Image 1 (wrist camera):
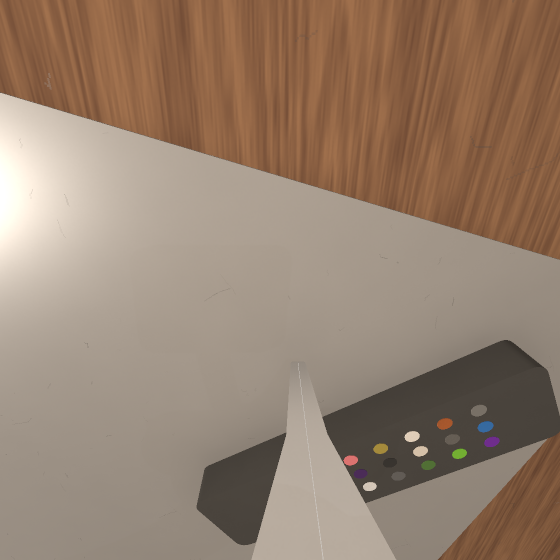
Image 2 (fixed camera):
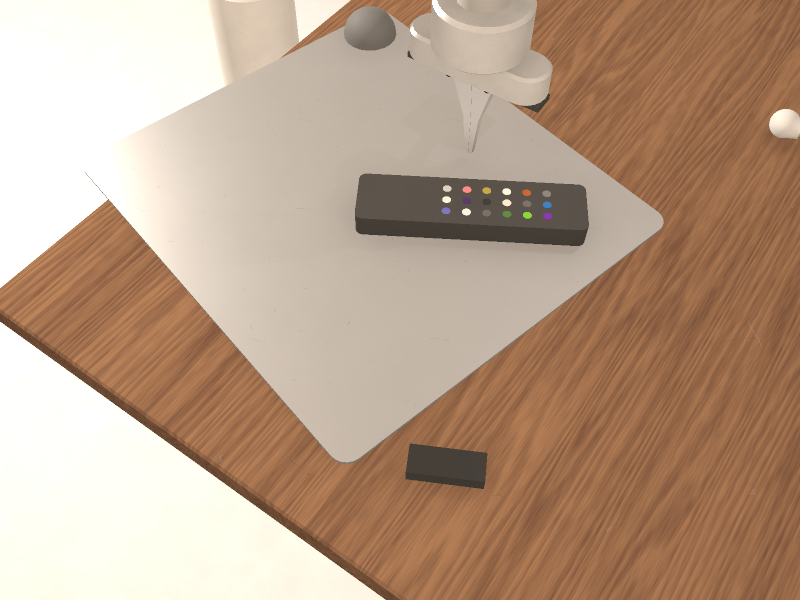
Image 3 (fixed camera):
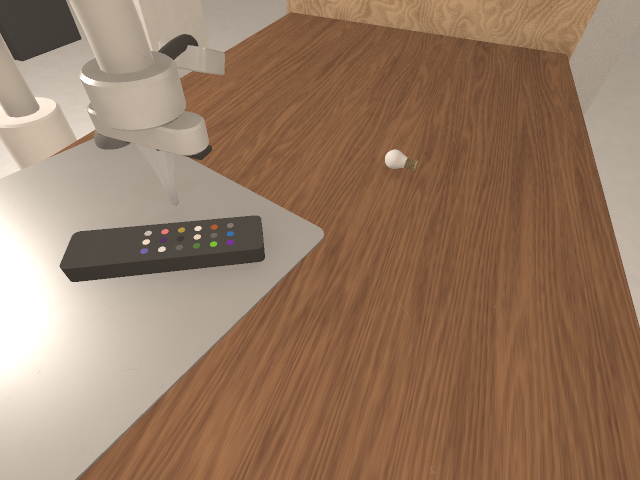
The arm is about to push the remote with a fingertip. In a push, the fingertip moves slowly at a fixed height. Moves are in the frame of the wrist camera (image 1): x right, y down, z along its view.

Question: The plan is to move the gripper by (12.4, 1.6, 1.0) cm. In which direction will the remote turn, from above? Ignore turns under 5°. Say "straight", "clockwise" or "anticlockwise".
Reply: clockwise
